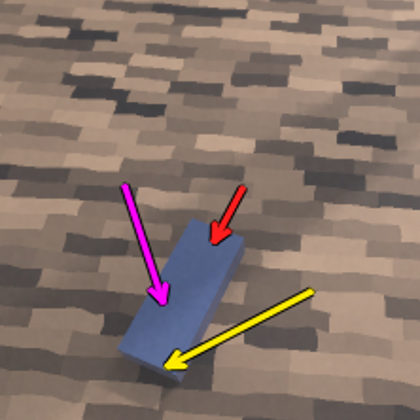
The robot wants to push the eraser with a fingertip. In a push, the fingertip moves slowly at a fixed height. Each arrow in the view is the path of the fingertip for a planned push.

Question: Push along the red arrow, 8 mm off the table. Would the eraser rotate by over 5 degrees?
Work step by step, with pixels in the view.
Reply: The push goes from (242, 188) to (214, 240).
In the view, it goes mostly down.
The center of mass is at (186, 296).
The push's line passes through the center of mass.
Pushing down, through the center of mass, slides it with almost no turn.
Answer: No.
